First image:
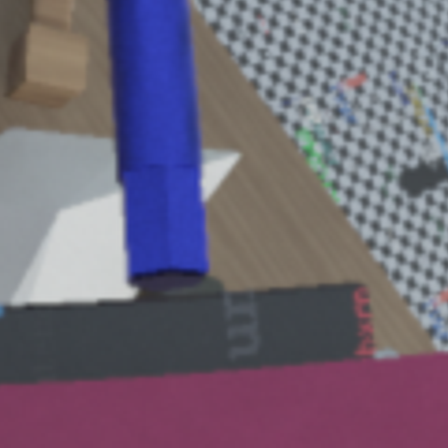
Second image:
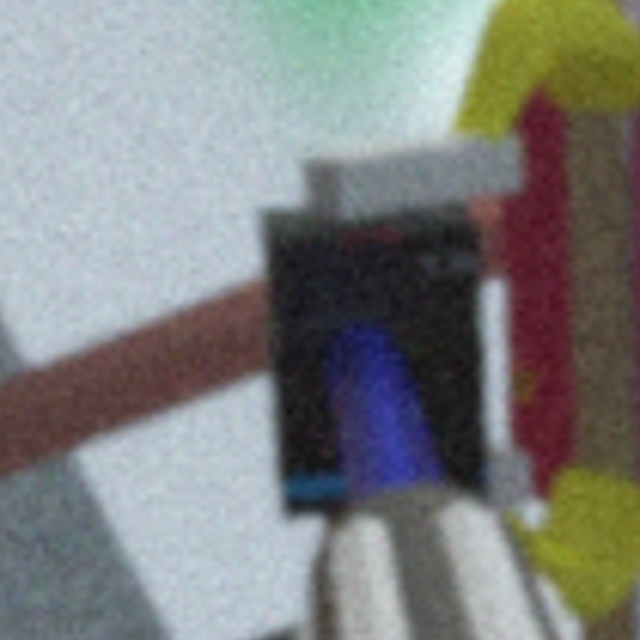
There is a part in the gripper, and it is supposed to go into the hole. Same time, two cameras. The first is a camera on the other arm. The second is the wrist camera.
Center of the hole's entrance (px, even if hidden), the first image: (130, 327)
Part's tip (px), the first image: (167, 283)
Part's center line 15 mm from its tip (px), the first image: (156, 127)
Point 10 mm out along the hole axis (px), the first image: (122, 221)
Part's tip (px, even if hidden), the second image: (362, 356)
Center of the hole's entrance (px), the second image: (342, 378)
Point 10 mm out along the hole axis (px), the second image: (350, 401)
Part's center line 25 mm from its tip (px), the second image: (376, 410)
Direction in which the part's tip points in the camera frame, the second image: [0.02, -0.15, 0.99]
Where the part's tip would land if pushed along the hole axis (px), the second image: (360, 348)
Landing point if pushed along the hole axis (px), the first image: (170, 321)

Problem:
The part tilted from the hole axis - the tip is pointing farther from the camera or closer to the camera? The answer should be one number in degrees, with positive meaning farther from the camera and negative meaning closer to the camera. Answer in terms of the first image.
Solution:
-2

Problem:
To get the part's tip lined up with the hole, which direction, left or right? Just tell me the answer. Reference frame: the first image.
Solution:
Left

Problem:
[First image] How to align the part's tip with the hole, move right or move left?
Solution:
Left

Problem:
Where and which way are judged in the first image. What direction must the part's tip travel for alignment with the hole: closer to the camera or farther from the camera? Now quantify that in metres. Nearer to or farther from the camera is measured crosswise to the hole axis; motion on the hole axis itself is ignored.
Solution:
0.0017 m farther

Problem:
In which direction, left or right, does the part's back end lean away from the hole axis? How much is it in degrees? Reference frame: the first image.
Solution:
1 deg right
